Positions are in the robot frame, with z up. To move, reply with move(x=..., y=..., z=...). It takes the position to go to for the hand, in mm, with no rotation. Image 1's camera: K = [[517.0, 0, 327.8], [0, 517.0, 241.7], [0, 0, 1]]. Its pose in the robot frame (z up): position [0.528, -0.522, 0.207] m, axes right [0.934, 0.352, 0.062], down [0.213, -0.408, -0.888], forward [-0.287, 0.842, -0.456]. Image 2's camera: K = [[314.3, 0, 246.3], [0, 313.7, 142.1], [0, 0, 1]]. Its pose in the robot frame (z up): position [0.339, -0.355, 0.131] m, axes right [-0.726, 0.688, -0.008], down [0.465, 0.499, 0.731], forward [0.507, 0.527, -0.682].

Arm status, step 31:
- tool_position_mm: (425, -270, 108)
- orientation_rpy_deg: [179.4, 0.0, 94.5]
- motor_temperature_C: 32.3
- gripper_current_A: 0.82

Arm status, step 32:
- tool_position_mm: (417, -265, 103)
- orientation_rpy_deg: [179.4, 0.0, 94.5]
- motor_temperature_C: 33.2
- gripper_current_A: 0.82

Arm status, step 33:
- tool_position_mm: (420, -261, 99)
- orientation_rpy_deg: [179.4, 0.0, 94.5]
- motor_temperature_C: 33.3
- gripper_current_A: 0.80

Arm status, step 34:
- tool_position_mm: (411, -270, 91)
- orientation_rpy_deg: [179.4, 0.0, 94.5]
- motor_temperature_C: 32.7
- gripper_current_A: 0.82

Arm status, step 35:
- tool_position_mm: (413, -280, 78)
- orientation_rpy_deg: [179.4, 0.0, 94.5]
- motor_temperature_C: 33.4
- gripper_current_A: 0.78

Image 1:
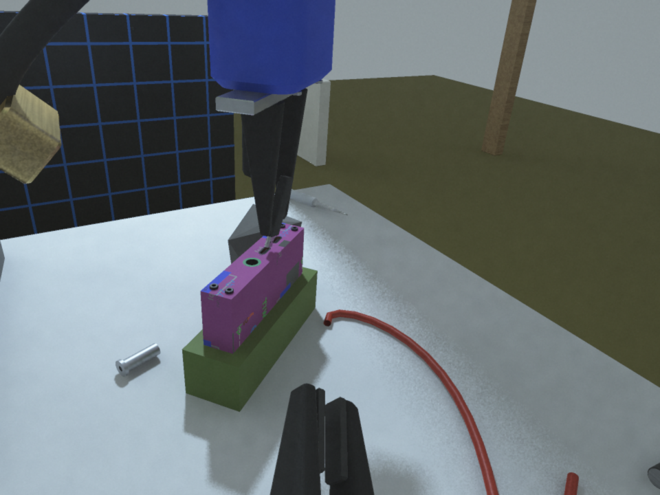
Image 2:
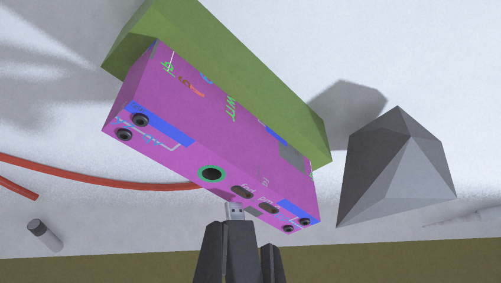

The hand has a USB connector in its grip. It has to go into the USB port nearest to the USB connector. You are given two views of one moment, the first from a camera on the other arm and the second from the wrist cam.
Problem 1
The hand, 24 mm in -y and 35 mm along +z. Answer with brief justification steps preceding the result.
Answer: Now at (413, -280, 78)
Move by (0, -24, 35)
x: 413 + 0 = 413
y: -280 - 24 = -304
z: 78 + 35 = 113
Answer: move(x=413, y=-304, z=113)
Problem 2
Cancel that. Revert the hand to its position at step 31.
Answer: move(x=425, y=-270, z=108)
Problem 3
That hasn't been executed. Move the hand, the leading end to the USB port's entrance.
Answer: move(x=410, y=-278, z=74)
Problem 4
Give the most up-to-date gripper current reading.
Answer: 0.78 A
